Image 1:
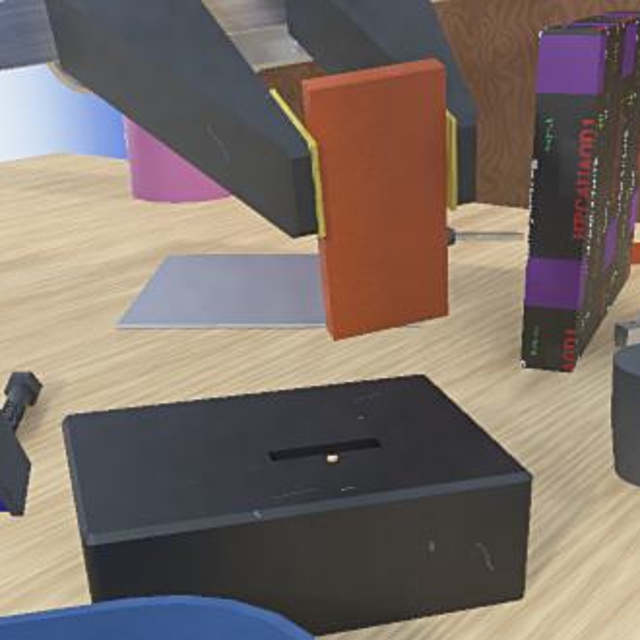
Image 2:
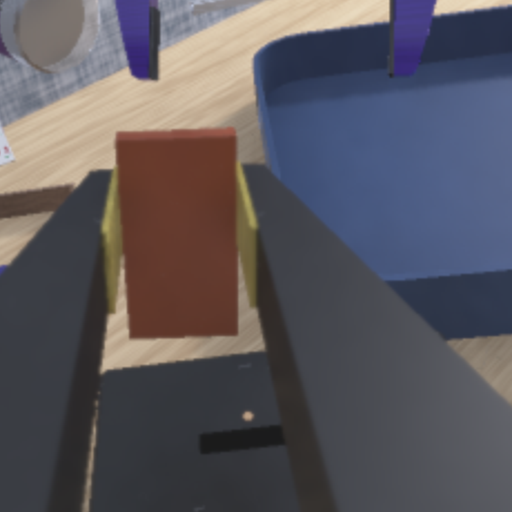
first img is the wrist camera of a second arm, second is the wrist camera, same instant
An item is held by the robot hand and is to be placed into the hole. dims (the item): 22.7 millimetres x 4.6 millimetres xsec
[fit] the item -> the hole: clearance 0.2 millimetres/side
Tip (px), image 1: (387, 323)
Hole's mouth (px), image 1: (325, 449)
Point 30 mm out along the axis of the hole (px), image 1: (320, 303)
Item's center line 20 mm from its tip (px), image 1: (382, 221)
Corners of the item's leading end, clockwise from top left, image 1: (326, 330), (439, 305), (448, 316), (333, 341)
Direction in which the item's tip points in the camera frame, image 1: [0.05, 0.72, 0.69]
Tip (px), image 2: (183, 331)
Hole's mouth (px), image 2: (251, 438)
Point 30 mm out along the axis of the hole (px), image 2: (237, 347)
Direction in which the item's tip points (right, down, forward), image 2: [0.04, 0.94, 0.35]
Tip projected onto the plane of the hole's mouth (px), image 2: (200, 411)
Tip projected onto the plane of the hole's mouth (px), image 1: (388, 457)
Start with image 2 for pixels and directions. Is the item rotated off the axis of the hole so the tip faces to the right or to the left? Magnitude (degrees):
7° left
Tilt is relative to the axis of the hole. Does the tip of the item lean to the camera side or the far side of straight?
It leans to the camera side, by 11°.
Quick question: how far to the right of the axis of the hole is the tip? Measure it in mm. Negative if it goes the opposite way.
-10.2
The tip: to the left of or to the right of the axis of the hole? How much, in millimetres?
10.2 mm left
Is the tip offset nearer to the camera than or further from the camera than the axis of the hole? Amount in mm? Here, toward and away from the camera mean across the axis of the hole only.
9.0 mm further
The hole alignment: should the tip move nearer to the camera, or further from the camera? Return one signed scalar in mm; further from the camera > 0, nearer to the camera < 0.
-9.0
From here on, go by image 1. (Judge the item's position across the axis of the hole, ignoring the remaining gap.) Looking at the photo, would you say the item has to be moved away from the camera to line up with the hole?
Yes
